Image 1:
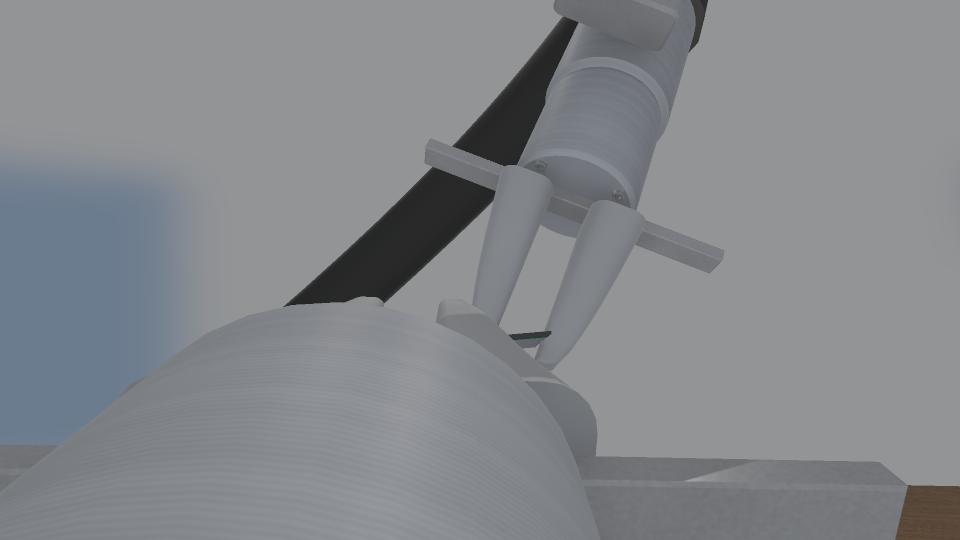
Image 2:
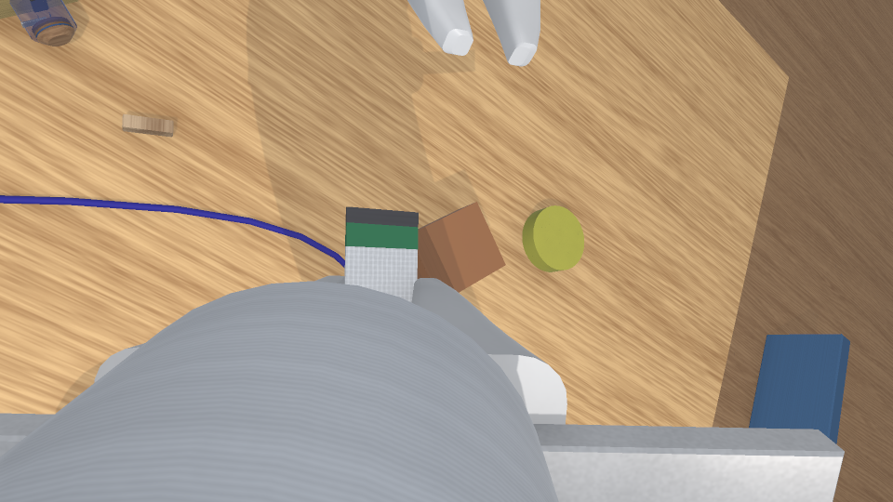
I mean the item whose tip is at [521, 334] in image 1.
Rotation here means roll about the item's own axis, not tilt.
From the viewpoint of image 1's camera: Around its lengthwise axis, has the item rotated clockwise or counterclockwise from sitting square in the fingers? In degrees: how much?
Counterclockwise, 27.4 degrees
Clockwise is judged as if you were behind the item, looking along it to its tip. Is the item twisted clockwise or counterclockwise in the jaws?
Clockwise
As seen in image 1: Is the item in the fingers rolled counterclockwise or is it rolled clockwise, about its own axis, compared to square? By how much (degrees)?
Counterclockwise, 27.4 degrees
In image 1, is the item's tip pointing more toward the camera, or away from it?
Toward
